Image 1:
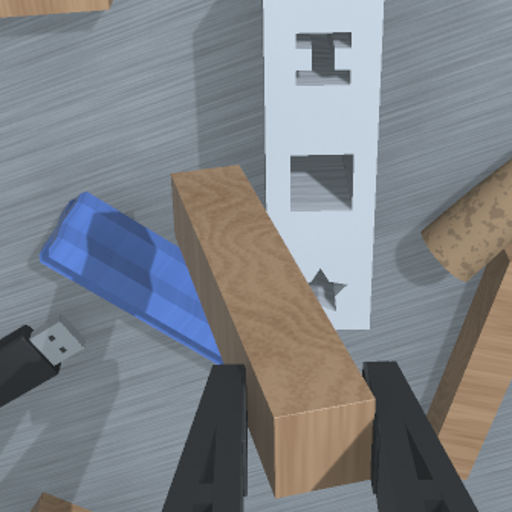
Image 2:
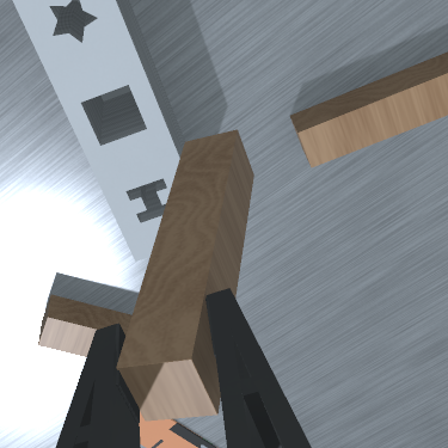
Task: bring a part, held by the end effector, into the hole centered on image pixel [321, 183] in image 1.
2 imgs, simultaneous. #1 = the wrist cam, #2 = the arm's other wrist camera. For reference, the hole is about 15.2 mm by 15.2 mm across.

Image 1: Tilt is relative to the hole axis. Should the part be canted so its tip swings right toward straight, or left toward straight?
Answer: Right

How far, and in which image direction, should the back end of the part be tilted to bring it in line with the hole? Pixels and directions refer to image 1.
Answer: 14° to the left

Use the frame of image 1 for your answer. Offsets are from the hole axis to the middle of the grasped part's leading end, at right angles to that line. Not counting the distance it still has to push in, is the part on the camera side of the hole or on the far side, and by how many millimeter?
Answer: On the camera side, 11 mm.

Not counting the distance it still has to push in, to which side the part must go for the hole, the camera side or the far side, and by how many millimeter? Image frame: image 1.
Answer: To the far side, 11 mm.

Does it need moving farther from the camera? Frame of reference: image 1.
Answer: Yes.

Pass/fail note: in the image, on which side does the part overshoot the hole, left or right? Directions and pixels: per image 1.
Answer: Left
